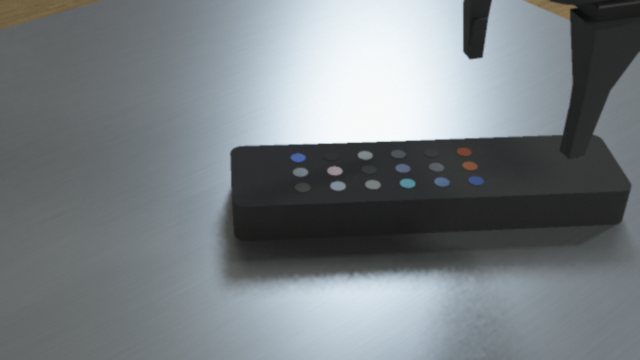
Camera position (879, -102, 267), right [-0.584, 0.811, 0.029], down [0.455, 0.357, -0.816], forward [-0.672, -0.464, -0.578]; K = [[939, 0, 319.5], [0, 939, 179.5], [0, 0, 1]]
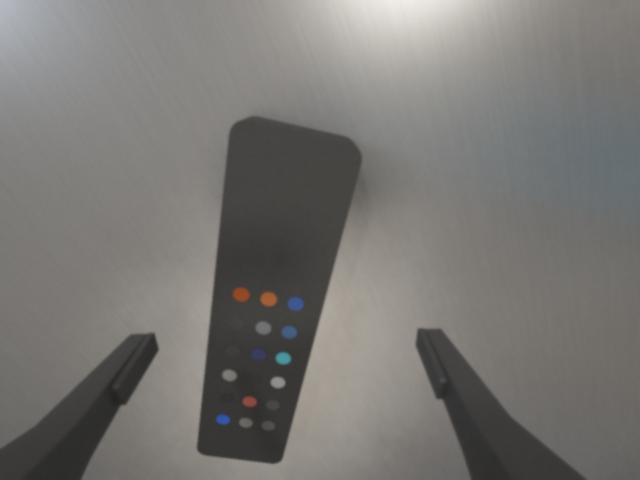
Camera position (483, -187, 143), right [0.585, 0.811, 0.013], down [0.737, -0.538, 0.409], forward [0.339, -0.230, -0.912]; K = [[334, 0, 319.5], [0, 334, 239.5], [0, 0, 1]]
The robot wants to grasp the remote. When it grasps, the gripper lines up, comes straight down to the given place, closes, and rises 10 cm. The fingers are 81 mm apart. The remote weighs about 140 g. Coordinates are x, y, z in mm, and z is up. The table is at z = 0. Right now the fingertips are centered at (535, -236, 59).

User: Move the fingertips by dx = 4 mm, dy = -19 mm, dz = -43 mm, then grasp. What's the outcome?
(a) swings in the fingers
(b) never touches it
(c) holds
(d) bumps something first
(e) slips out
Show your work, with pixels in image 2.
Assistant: Open fingertips: (176, 301) and (356, 298)
Their height above the table: 16 mm
Way in: clear.
The fingers overlap it by 4 mm from their tips.
Width at the pads: 50 mm
Once gripped, the pads press on it about 10° from head-on.
Weight: about 140 g
Center of mass: (265, 321), 18 mm horizontally from the middle of where it's gripped
The pads can hold that.
Answer: c

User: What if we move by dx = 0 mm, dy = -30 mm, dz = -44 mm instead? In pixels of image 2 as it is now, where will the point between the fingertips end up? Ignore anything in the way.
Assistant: (243, 303)

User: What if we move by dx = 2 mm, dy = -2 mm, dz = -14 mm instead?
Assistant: (289, 316)

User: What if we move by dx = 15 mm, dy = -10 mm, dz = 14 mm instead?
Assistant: (287, 416)

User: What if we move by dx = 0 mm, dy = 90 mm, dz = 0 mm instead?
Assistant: (568, 170)

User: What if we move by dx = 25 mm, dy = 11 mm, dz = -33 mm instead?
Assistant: (351, 310)

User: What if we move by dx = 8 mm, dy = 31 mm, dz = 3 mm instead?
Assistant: (388, 312)

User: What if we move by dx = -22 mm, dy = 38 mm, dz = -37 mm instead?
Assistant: (338, 183)

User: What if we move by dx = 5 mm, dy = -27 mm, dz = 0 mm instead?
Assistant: (234, 385)
